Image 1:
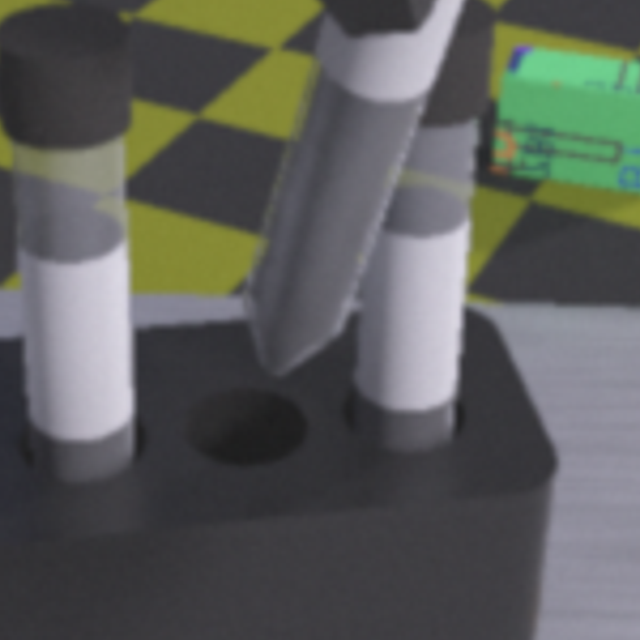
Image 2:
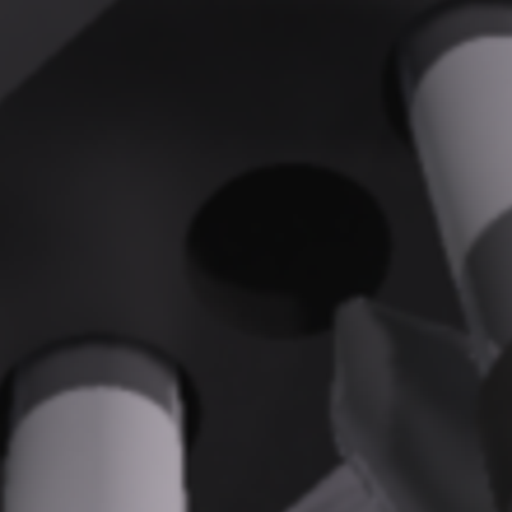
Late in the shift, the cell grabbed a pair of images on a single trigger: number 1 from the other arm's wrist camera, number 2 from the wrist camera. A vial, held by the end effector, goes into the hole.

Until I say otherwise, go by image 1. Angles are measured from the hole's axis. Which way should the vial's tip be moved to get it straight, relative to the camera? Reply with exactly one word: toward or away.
toward
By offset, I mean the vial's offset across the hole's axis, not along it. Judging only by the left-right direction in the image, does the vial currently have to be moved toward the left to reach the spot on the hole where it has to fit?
Yes
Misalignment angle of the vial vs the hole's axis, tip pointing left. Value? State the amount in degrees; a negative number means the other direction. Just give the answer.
11
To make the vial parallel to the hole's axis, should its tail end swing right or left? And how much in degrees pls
Left, 11°
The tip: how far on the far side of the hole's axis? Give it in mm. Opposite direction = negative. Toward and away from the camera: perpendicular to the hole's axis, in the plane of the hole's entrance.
-1.9
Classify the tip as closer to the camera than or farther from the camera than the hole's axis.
Closer
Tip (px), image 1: (274, 365)
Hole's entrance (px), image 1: (245, 426)
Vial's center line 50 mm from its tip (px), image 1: (374, 62)
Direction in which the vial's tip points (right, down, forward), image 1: [-0.22, 0.69, 0.70]
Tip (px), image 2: (354, 316)
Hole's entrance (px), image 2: (289, 252)
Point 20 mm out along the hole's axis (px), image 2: (309, 391)
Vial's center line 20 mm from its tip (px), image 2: (470, 477)
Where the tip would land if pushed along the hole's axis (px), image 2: (341, 245)
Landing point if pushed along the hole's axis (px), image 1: (273, 435)
